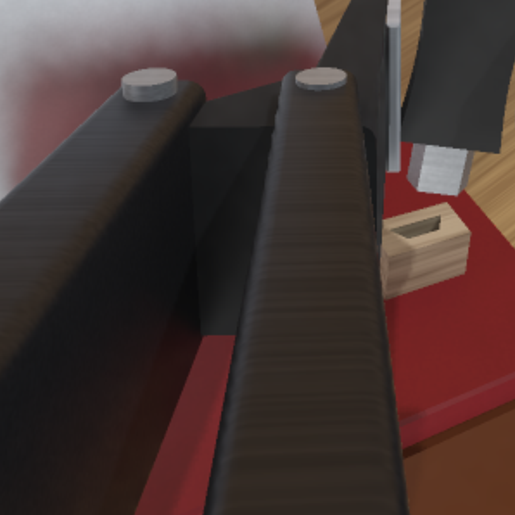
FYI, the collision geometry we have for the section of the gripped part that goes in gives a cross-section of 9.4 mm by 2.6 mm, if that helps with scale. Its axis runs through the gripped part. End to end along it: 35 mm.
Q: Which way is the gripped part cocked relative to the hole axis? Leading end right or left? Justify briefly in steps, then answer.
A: Leading end at [437, 188]
30 mm back along its center line: [474, 8]
If it were straight, that would be at [458, 9]
The difference has a component of 15.8 px right
At about 7.22 px/mm, that's 15.8 / 7.22 = 2.2 mm
Its back end leans asin(2.2 / 30) = 4° that way, so its leading end points left
Answer: left
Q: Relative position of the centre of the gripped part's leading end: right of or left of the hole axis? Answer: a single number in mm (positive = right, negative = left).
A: 2.1
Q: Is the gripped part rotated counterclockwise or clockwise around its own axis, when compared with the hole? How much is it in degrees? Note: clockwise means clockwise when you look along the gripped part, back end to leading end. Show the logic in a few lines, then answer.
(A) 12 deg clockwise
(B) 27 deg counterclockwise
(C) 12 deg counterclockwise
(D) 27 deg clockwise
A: Across its leading end, its midline runs from [407, 185] to [466, 192]
Matched to the hole, that would run from [410, 193] to [462, 183]
So it's rolled about 27° clockwise
Answer: D
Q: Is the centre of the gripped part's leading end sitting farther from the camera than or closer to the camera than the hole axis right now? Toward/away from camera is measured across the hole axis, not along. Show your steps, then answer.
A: Leading end at [437, 188], hole at [419, 228]
Gap along the axis ≈ 27.2 mm
Pushed straight in, it lands at [420, 324]
Its miss has a component of 95.1 px closer to the camera
Scale that way ≈ 4.07 px/mm
Offset = 95.1 / 4.07 = 23.4 mm
Answer: closer
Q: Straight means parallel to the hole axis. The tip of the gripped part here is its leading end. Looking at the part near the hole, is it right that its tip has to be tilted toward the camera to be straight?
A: No
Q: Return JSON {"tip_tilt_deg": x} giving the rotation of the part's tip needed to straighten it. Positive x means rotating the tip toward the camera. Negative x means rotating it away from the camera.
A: {"tip_tilt_deg": -2}
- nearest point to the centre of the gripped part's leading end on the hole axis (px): [433, 106]
